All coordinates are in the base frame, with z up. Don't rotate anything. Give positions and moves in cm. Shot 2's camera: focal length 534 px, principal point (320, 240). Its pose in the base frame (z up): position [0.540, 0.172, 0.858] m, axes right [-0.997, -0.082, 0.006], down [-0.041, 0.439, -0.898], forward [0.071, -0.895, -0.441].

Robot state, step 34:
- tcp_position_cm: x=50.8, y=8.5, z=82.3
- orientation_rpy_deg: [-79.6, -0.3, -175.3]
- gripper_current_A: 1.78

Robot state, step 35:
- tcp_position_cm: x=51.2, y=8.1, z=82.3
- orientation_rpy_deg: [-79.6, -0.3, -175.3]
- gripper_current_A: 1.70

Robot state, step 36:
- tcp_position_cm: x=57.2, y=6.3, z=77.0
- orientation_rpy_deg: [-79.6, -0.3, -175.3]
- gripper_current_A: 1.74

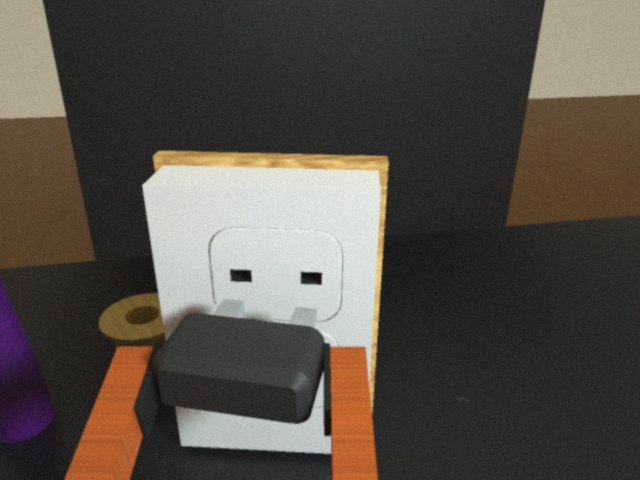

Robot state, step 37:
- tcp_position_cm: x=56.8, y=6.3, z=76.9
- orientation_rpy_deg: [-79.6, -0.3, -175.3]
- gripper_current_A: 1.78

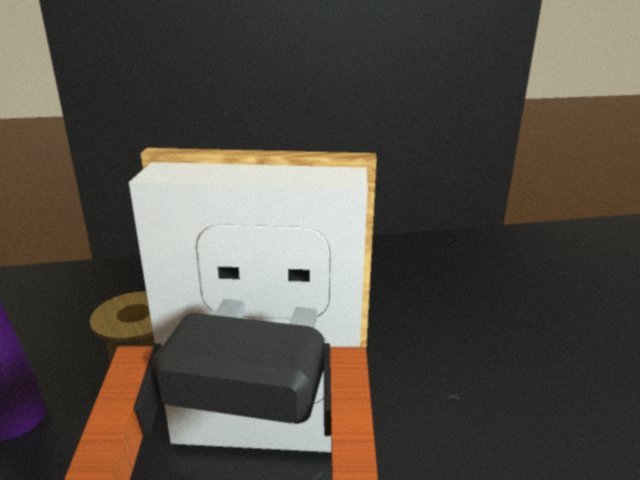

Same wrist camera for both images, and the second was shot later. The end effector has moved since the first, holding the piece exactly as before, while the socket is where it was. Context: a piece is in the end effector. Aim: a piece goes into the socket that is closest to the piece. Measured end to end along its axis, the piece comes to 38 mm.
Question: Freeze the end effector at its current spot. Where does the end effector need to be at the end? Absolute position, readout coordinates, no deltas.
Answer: x=56.8, y=6.3, z=76.9
